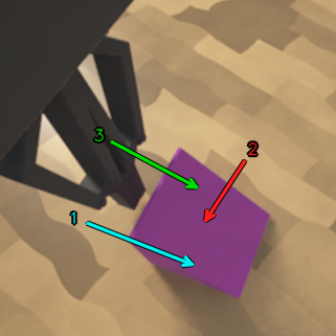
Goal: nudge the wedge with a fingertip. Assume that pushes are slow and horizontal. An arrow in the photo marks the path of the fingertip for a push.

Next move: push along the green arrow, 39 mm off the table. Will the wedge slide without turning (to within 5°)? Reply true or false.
false
